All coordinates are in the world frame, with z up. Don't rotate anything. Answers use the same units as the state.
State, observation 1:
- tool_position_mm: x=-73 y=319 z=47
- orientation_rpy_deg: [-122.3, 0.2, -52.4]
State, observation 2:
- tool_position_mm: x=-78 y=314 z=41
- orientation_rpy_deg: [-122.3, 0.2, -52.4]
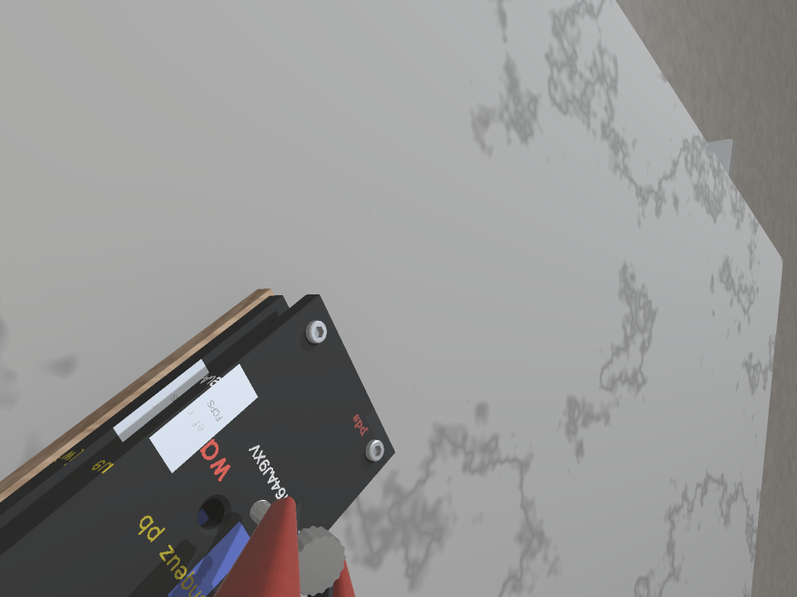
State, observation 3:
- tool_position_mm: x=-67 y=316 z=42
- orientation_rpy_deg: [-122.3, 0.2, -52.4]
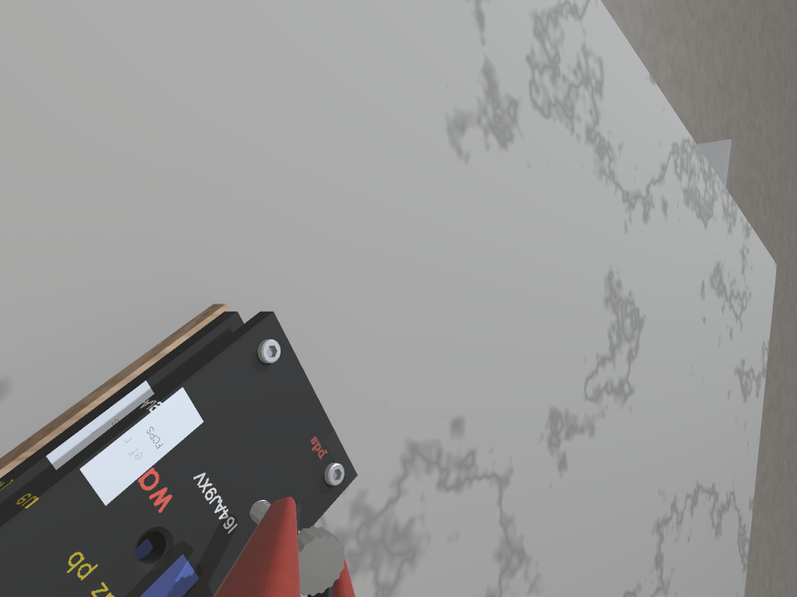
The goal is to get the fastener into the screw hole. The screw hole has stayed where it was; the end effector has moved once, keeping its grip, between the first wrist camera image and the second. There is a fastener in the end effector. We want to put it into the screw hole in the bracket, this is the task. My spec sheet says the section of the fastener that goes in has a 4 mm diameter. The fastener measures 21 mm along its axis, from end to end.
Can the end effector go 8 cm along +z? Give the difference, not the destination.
x=0 y=0 z=80
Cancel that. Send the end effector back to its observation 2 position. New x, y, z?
x=-78 y=314 z=41
